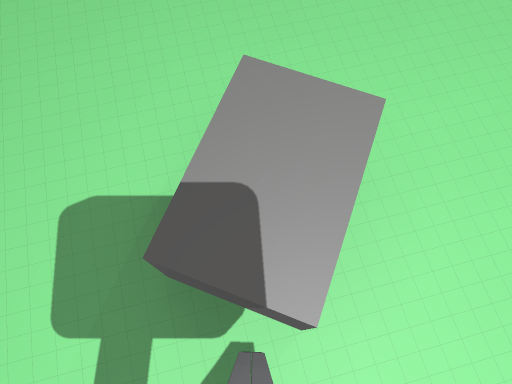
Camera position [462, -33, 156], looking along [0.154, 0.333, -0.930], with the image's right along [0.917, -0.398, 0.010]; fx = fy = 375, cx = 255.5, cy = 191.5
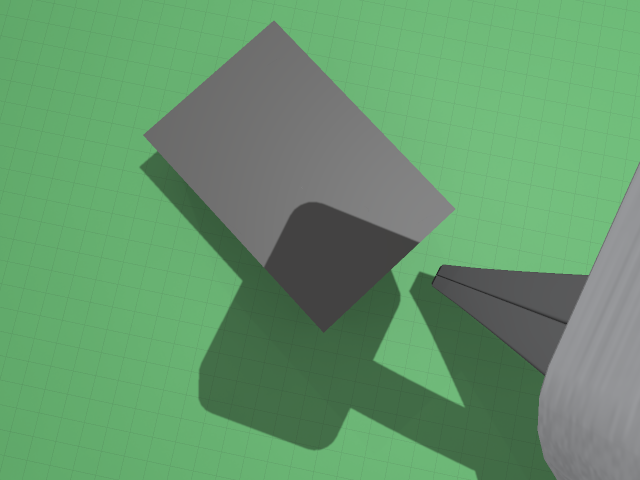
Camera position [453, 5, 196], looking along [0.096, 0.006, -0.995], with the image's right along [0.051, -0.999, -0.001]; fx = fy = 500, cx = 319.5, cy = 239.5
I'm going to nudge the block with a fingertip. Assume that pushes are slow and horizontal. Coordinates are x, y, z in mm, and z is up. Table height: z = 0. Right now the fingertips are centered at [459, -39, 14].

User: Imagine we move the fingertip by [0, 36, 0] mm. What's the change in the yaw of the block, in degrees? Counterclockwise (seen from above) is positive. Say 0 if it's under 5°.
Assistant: -12
